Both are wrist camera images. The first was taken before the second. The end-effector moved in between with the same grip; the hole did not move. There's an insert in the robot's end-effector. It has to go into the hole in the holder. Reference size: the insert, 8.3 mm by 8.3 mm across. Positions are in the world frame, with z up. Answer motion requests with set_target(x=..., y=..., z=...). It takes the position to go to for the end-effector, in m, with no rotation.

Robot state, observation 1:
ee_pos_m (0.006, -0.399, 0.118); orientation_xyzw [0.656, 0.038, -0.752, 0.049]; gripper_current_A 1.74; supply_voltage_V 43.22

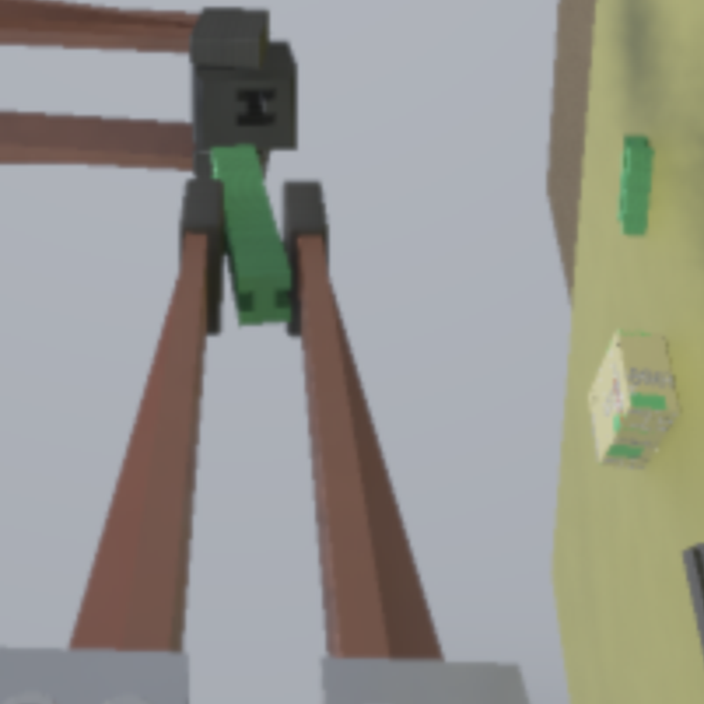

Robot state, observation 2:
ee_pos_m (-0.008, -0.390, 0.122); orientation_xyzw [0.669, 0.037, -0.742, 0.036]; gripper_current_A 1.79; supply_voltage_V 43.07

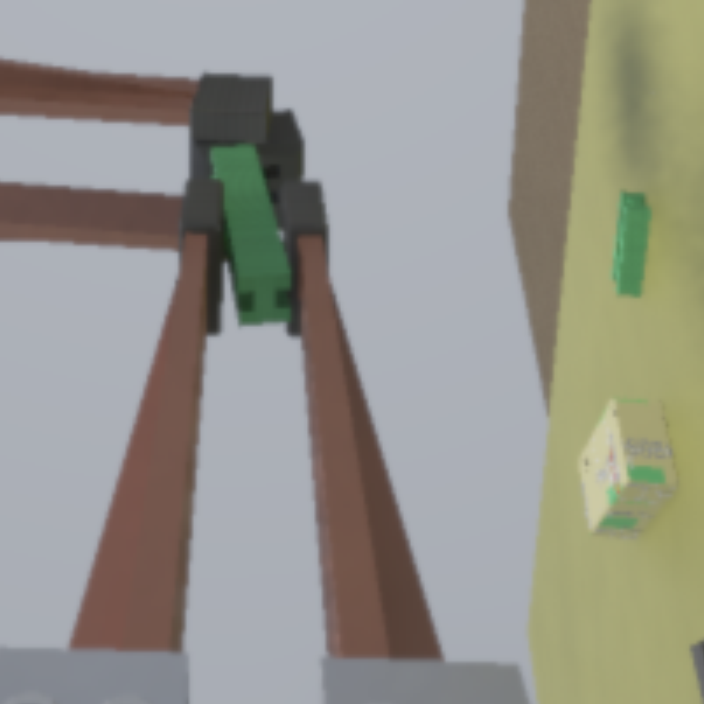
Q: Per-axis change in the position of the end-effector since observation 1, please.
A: (-0.014, 0.009, 0.004)

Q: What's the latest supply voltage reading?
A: 43.07 V
